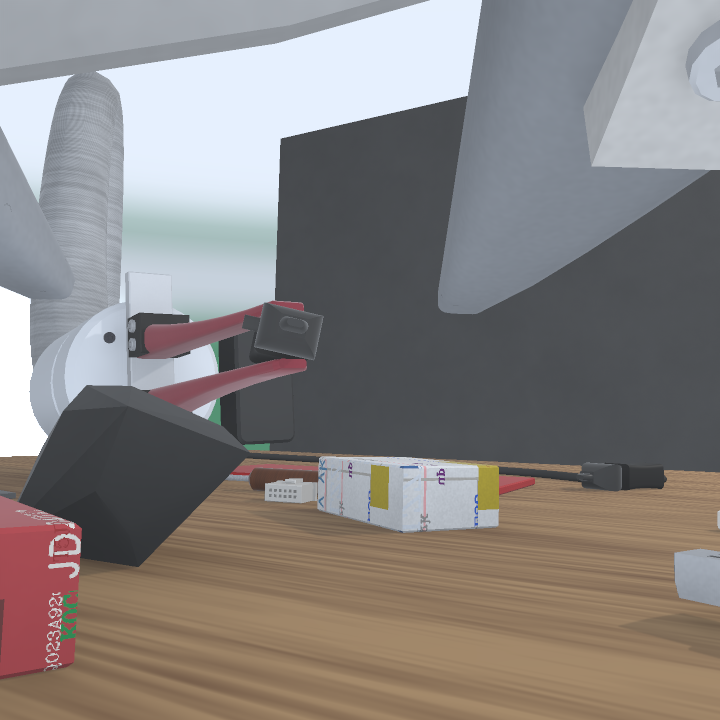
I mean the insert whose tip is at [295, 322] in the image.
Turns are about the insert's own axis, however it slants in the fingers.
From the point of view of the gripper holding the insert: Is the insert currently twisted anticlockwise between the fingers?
Yes
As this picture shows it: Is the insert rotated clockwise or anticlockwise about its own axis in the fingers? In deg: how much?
14° clockwise
